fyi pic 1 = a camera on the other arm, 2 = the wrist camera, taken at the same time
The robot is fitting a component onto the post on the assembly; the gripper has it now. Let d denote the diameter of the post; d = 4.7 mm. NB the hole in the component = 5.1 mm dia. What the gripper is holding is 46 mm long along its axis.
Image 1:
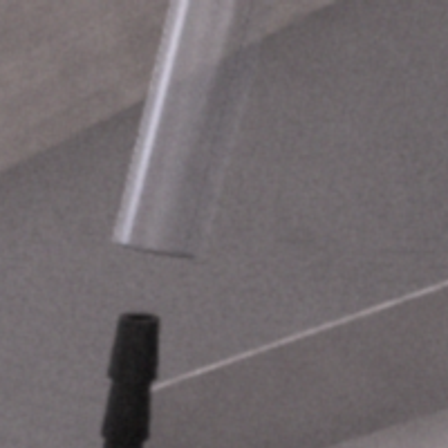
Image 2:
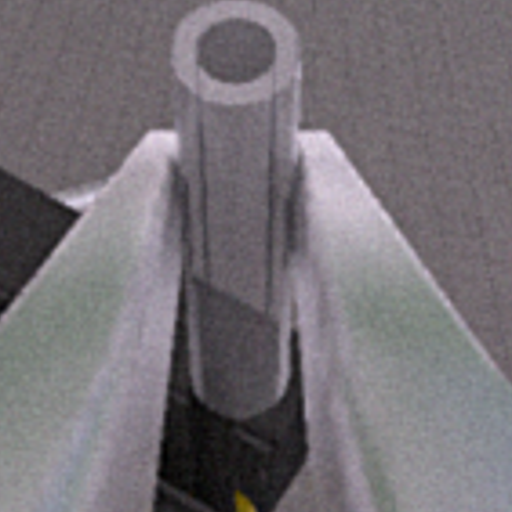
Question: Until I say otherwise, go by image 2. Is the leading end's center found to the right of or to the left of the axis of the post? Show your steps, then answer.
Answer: Leading end at [239, 373], post at [210, 377]
Gap along the axis ≈ 5.2 mm
Pushed straight on, it lands at [239, 409]
Its miss has a component of 29.0 px to the right
Scale that way ≈ 11.5 px/mm
Offset = 29.0 / 11.5 = 2.5 mm
Final answer: Right
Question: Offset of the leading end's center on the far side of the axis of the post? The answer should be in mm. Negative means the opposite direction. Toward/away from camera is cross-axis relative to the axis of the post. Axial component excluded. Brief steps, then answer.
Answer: Image 2: leading end at [239, 373], post at [210, 377]
Image 1: leading end at [156, 250], post at [139, 317]
Let g be the gap along the axis, d the offset away from image 2's camera, and s the offset to the right in image 2
s ≈ 2.5 mm
In image 2 it looks 0.2 mm out along the axis: 0.57 g + 0.82 d - 0.01 s = 0.2
In image 1 it looks 6.0 mm out along the axis: 0.97 g - 0.16 d + 0.18 s = 6.0
Solving: g = 5.2 mm, d = -3.3 mm
Final answer: -3.3
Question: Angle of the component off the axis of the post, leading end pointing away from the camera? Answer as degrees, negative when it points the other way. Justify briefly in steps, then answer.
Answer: If it were straight, the component would be seen about 35° from end-on
It's seen about 25° from end-on
Its rear end leans 35 - 25 = 10° nearer to the camera, so its leading end points further from the camera
Final answer: 10
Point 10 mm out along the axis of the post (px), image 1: [153, 202]
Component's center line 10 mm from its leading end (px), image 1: [186, 134]
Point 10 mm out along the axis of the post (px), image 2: [208, 307]
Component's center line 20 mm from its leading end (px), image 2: [238, 257]
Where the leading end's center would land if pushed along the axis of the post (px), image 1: [149, 306]
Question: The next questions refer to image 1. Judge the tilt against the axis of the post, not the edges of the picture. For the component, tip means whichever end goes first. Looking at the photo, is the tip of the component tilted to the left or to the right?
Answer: To the left.
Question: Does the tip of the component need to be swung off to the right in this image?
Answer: Yes.
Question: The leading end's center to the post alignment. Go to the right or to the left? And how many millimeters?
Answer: 0.8 mm left
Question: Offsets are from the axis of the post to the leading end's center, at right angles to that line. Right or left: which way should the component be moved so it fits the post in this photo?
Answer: left
